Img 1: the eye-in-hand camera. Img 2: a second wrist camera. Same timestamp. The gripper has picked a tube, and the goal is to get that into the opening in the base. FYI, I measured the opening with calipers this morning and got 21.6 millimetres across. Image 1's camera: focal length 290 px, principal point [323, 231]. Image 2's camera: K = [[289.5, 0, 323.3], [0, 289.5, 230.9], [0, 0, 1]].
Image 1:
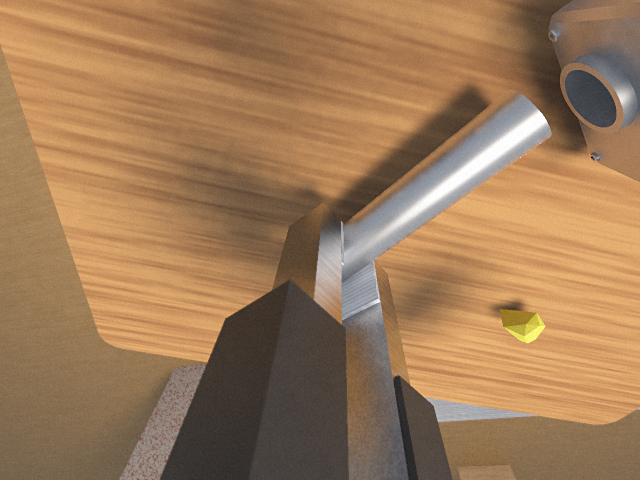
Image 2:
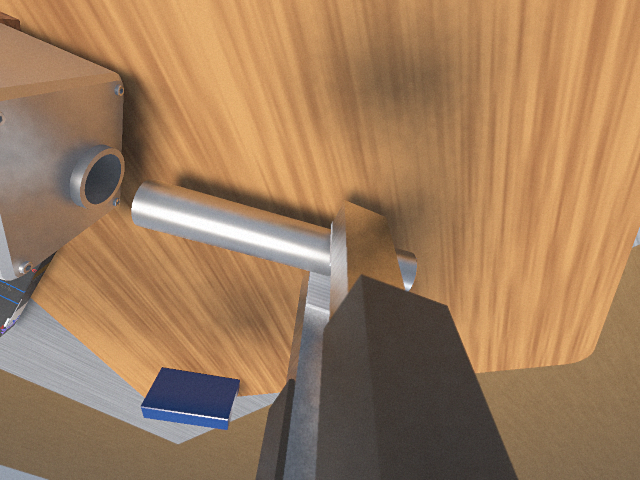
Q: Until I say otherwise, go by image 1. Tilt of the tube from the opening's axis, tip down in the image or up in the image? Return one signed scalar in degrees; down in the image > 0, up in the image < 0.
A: -5.5
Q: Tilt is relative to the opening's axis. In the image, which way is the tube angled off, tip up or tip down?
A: Tip up
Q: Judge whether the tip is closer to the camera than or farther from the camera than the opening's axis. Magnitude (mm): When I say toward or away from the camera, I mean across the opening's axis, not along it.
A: 0.6 mm closer
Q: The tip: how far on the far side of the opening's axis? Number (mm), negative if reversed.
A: -0.6
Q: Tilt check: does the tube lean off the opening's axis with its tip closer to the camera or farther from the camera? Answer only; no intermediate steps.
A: closer
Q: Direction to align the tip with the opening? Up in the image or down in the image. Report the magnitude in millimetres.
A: 6.5 mm down
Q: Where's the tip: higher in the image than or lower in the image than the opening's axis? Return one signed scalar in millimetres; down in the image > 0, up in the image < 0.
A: -6.5
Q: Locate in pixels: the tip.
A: [528, 114]
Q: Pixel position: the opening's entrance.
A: [588, 99]
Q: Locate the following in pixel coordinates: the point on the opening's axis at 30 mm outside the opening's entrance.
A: [496, 156]
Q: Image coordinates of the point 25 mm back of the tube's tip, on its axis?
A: [462, 163]
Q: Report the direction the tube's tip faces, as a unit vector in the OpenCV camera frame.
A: [0.70, -0.58, -0.41]
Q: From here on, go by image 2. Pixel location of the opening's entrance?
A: [104, 179]
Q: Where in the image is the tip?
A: [146, 202]
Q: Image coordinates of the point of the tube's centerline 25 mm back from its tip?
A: [204, 218]
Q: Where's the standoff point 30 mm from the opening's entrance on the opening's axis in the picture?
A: [179, 206]
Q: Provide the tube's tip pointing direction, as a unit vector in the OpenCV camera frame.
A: [-0.96, -0.27, -0.12]
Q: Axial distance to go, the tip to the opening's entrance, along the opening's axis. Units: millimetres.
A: 15.5 mm
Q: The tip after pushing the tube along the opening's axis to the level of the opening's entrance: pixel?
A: [108, 189]
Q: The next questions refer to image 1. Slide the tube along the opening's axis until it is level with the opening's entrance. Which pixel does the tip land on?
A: [577, 82]
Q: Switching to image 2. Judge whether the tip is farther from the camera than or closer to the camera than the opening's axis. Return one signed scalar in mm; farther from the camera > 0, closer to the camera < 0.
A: 5.8
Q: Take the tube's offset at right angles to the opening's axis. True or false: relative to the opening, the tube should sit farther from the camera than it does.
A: False
